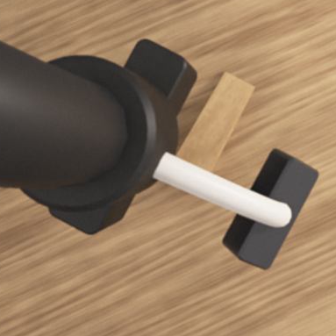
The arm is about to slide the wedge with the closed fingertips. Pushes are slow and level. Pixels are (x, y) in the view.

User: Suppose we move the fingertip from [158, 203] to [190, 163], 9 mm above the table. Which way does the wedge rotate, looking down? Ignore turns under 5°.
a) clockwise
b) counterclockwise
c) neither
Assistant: c

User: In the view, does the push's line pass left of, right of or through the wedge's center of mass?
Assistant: Through it

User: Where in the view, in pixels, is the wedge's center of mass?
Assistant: [204, 145]

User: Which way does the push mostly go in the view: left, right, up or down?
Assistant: up
